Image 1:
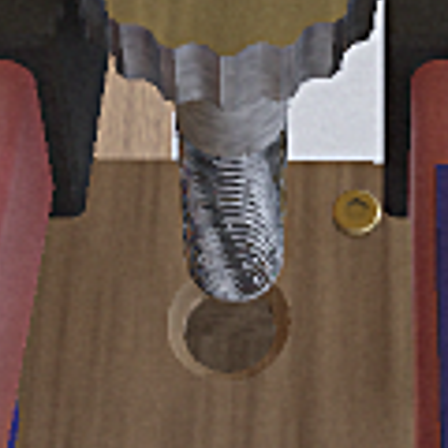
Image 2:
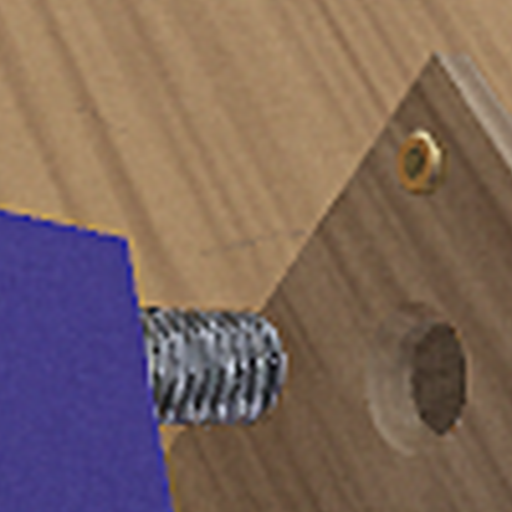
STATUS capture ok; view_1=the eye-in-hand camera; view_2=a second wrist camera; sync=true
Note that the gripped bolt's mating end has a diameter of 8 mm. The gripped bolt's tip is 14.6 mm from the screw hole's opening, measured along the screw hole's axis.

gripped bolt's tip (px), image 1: (234, 258)
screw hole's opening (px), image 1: (228, 322)
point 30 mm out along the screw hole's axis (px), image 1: (213, 174)
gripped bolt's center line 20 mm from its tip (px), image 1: (232, 153)
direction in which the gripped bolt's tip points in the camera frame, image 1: [-0.06, 0.54, 0.84]
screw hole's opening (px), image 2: (414, 378)
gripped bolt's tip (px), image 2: (250, 368)
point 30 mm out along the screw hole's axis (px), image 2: (47, 375)
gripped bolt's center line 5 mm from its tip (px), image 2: (189, 367)
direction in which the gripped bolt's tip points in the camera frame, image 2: [0.89, 0.03, 0.45]
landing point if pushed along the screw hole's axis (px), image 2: (423, 370)
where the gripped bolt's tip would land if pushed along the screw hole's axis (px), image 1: (240, 323)
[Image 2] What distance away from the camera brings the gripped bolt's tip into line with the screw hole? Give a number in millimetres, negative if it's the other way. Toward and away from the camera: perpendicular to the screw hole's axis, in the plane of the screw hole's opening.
1
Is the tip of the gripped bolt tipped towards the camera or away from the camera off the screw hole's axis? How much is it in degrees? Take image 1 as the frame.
1 degree away
